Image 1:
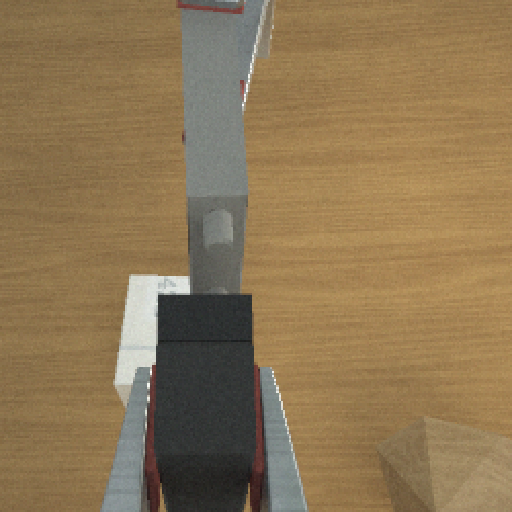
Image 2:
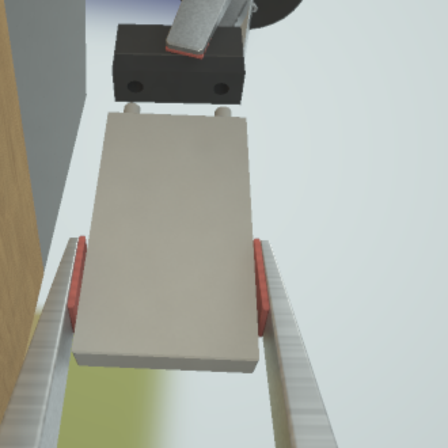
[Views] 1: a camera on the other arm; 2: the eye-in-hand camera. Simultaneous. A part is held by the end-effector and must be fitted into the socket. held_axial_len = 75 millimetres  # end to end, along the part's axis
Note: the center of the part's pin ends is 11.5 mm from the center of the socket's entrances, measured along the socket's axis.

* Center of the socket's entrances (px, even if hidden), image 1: [204, 346]
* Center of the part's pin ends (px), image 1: [217, 287]
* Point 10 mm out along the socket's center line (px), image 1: [204, 294]
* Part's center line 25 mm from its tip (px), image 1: [212, 173]
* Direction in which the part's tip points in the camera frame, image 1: [0.04, 0.86, -0.51]
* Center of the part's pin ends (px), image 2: [177, 108]
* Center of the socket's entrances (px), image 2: [178, 87]
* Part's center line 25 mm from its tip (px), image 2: [174, 175]
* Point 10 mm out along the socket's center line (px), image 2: [177, 110]
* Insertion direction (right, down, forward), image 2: [0.02, -0.77, 0.64]
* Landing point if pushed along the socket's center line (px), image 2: [178, 82]
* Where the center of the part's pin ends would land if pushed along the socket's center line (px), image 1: [218, 346]
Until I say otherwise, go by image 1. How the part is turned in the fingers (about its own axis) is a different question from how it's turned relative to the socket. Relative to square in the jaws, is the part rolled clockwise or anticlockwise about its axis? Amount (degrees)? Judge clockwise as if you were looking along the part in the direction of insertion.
0.0°
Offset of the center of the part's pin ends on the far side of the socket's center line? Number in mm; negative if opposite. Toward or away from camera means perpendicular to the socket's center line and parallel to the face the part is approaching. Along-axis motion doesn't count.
0.1
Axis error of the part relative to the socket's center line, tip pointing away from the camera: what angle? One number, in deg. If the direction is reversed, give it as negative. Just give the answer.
-1.2
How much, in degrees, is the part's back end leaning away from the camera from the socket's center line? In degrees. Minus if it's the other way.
1.2
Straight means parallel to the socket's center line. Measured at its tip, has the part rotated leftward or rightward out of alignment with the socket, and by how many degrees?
Rightward, 2.1°
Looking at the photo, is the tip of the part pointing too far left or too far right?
It's pointing too far right.
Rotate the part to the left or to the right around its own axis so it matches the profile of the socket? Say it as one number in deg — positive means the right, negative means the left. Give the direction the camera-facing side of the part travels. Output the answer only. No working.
0.0
